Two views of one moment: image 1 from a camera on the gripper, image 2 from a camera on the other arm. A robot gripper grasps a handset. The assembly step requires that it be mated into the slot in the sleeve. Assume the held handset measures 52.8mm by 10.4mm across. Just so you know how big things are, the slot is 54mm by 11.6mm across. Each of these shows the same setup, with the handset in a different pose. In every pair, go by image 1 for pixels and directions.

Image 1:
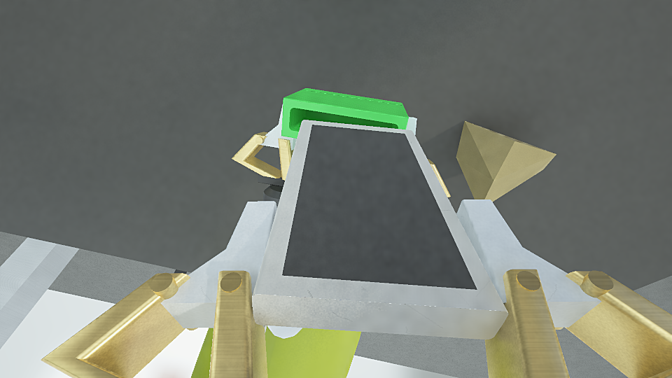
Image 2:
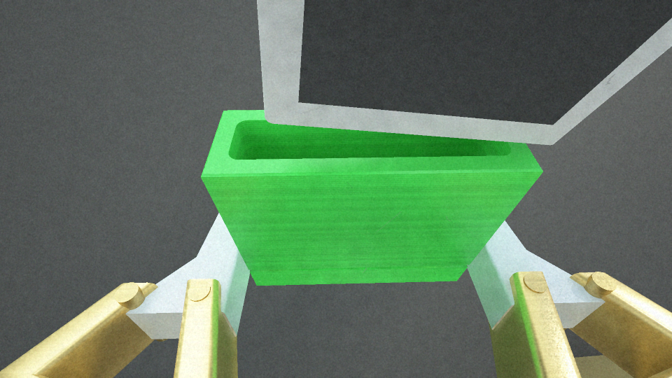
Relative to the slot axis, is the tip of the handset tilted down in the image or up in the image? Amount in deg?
up, 9.5°
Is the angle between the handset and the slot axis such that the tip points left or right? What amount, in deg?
left, 7.1°
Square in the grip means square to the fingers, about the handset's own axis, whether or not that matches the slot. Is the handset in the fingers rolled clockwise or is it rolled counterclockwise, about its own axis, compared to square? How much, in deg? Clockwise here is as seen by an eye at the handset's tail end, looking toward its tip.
clockwise, 6.6°
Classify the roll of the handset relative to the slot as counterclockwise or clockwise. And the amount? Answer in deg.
counterclockwise, 1.3°
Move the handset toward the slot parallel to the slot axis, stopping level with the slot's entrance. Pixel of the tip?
(357, 132)

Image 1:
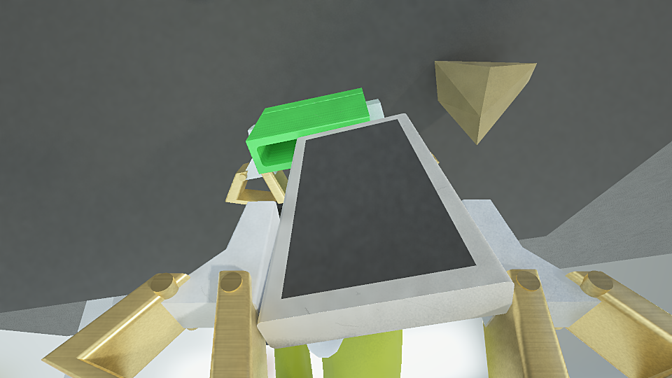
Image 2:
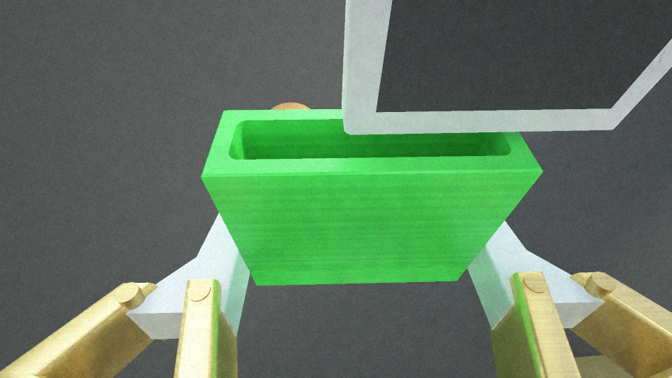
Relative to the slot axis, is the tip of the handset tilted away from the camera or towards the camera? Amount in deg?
away, 0.1°
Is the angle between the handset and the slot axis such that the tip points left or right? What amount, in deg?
left, 0.9°
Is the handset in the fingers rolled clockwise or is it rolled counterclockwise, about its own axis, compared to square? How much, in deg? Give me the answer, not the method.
counterclockwise, 12.4°
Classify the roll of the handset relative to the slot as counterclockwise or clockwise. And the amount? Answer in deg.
counterclockwise, 1.5°
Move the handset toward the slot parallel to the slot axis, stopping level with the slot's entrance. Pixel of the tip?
(352, 133)

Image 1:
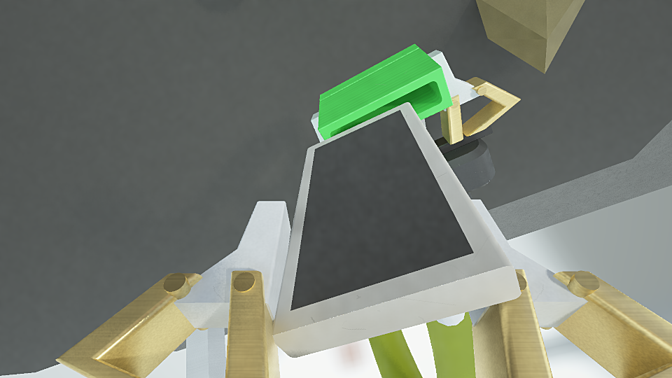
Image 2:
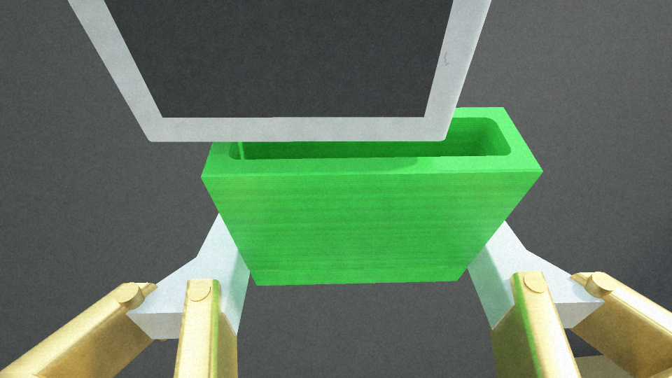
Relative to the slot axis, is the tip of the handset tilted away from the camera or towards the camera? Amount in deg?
away, 3.2°
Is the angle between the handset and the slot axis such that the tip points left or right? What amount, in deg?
right, 0.7°
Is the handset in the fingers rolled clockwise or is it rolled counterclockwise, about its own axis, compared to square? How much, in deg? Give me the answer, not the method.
counterclockwise, 25.7°
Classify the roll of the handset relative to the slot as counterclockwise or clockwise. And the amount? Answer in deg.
clockwise, 1.3°
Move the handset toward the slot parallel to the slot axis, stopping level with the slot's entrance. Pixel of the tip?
(359, 131)

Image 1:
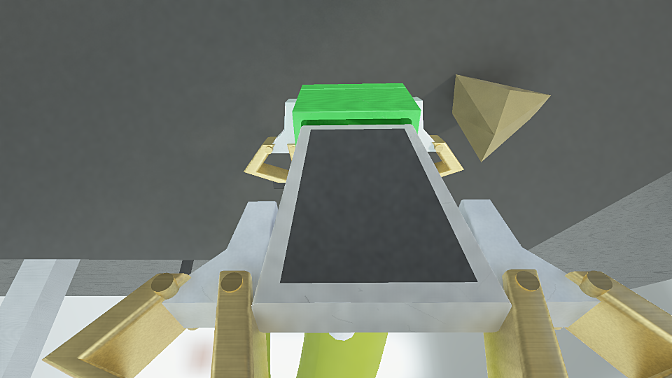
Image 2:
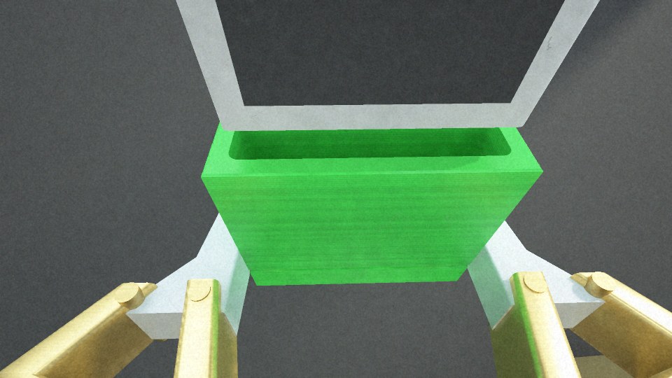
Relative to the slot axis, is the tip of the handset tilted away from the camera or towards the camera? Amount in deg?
0.0°
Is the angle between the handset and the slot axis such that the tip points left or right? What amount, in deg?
0.0°
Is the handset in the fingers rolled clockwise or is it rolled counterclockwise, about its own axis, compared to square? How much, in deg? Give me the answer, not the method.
0.0°
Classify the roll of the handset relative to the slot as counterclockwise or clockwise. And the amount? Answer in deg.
0.0°
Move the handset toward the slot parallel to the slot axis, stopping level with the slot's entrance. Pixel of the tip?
(356, 130)

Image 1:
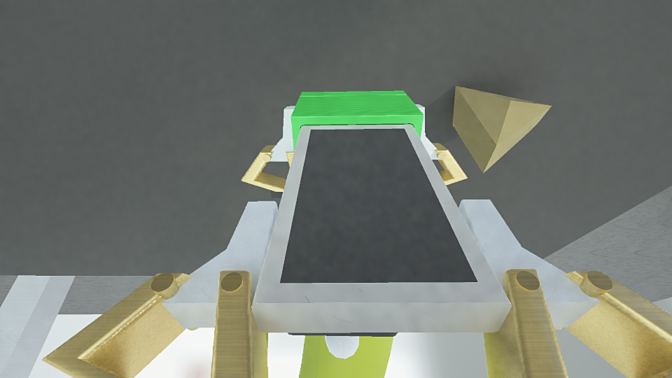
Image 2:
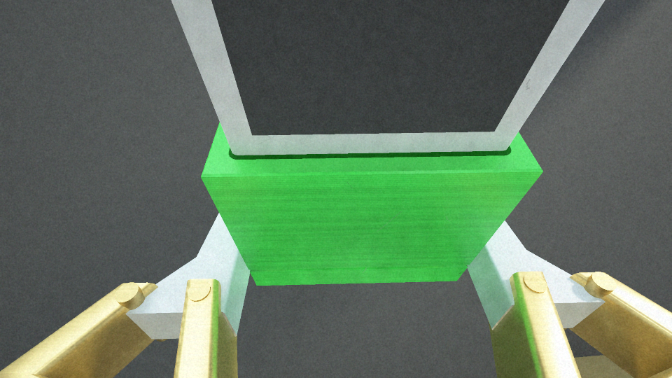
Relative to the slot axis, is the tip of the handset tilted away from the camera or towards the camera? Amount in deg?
towards, 2.9°
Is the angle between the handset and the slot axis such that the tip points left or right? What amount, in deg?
right, 0.6°
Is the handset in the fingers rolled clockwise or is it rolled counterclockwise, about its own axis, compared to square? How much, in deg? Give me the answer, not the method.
0.0°
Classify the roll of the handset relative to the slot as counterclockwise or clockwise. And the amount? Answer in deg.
0.0°
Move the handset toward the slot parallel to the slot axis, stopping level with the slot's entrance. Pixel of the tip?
(356, 135)

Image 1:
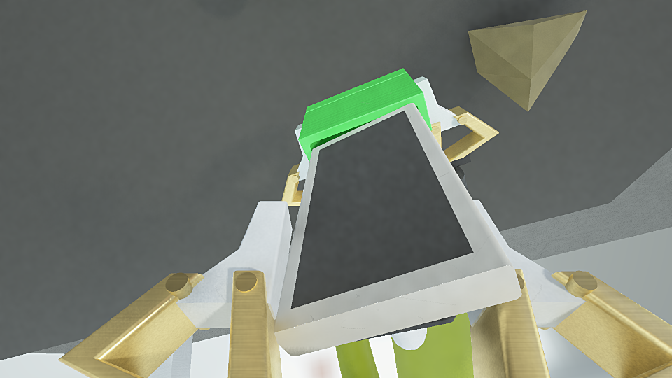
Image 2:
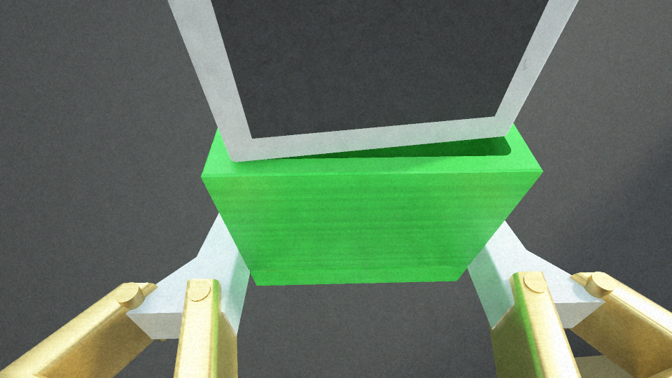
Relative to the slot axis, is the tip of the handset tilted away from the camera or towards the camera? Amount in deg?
away, 0.7°
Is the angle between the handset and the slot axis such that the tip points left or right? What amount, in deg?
right, 1.3°
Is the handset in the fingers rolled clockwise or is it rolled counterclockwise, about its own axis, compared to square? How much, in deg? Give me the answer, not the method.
counterclockwise, 26.5°
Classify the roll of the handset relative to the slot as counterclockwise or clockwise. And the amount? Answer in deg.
counterclockwise, 5.5°
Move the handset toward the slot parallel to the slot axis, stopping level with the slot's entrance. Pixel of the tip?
(364, 135)
